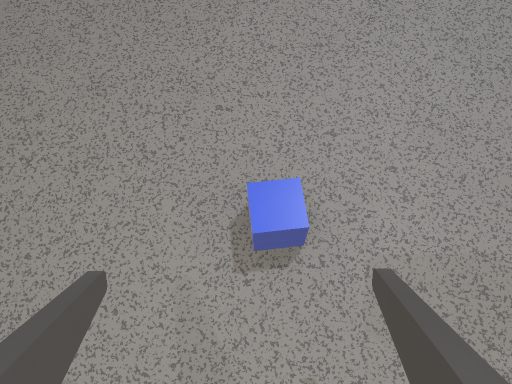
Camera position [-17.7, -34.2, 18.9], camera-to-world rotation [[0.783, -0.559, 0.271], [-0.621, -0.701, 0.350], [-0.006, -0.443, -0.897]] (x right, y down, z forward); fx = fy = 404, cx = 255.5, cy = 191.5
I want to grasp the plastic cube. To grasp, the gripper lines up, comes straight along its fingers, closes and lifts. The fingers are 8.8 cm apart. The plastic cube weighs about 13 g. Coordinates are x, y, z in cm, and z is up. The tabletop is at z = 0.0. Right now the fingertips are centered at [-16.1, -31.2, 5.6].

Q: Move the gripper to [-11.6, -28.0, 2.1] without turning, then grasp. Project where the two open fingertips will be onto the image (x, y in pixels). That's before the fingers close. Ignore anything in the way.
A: [183, 185] and [371, 184]

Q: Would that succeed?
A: Yes

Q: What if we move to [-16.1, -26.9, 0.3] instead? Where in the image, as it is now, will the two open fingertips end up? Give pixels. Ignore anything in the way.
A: [99, 237] and [280, 235]

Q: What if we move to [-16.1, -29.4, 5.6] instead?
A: [80, 237] and [333, 235]
